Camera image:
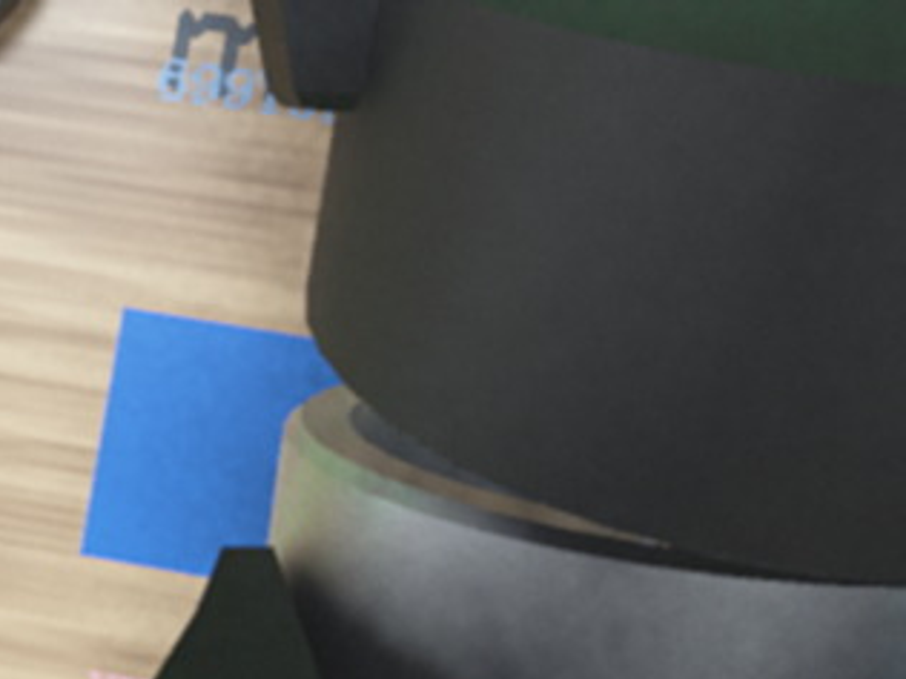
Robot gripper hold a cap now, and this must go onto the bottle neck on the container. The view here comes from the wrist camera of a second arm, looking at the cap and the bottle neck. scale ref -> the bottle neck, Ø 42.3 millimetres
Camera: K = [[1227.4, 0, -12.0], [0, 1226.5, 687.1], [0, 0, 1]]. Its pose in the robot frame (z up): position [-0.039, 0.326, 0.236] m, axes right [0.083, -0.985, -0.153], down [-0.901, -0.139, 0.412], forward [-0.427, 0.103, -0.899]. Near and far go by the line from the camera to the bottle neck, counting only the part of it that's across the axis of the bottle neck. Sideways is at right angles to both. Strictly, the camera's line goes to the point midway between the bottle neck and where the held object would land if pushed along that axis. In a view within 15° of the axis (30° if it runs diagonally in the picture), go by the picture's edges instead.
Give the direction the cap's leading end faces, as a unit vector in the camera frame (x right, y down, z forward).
[0.01, 0.75, 0.66]

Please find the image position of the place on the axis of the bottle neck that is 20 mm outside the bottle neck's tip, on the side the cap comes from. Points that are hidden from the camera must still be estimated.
(748,69)

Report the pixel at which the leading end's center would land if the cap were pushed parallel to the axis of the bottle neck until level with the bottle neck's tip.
(694,454)

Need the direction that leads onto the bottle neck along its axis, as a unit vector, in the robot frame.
[-1.00, -0.05, -0.03]

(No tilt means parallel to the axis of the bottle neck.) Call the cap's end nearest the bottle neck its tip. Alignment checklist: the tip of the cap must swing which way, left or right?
right

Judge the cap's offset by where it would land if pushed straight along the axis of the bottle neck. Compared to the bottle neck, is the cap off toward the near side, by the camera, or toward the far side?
Toward the near side, 1 mm.

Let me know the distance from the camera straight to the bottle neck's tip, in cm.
8.5 cm

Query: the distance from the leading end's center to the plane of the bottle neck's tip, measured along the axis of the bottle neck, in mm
7

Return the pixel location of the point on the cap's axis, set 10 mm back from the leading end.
(805,153)

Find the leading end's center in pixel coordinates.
(728,339)

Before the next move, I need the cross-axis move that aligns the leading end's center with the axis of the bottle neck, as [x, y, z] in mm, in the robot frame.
[0.0, 2.0, -2.0]

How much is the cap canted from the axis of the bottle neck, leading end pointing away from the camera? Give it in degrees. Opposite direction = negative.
14.2

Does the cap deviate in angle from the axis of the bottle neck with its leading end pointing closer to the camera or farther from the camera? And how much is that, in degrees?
14.2 deg farther

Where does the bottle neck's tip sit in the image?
(646,443)

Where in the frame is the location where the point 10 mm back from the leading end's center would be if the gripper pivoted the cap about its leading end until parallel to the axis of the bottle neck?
(785,143)
